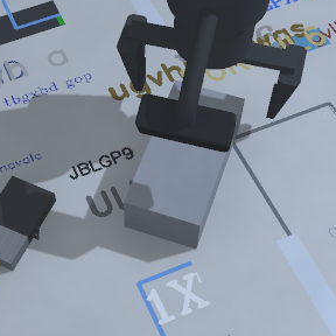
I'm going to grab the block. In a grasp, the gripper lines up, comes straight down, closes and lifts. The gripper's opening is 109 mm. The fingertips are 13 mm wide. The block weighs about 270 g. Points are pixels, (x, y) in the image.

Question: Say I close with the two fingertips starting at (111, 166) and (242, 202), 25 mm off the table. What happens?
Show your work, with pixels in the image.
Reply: Way in: clear.
The fingers overlap it by 13 mm from their tips.
Width at the pads: 60 mm
Once gripped, the pads press on it head-on.
Weight: about 270 g
Center of mass: (185, 161), 27 mm horizontally from the middle of where it's gripped
The pads can hold that.
Answer: It's held firmly, and lifts cleanly.
